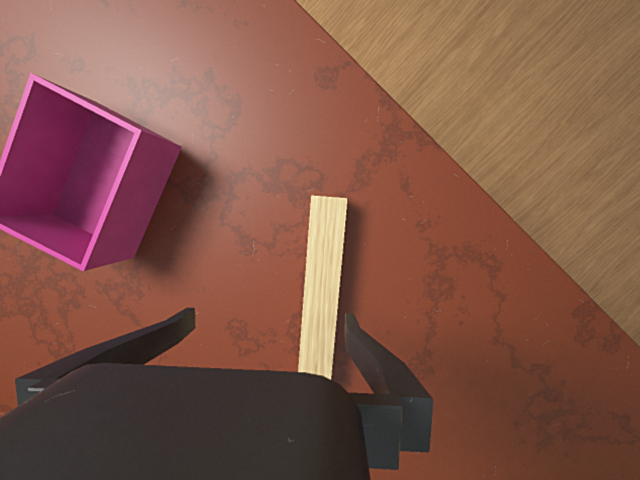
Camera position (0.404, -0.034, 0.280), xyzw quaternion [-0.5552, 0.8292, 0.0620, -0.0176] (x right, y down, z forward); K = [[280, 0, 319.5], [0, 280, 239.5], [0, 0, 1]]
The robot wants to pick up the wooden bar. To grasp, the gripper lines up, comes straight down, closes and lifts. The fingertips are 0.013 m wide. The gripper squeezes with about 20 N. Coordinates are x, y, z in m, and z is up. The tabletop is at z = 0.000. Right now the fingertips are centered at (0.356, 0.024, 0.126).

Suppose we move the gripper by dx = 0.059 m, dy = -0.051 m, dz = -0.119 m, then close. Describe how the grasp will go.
It's held firmly, and lifts cleanly.

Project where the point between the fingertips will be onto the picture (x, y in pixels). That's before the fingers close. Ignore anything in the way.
(319, 197)

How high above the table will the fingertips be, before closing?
0.008 m

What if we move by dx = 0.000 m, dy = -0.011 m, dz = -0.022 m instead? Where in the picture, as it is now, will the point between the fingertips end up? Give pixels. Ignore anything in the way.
(292, 301)

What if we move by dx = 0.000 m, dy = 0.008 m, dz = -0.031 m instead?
(268, 306)

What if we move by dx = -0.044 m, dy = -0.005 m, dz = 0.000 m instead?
(307, 384)

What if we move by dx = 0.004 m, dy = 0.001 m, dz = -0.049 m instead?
(280, 289)
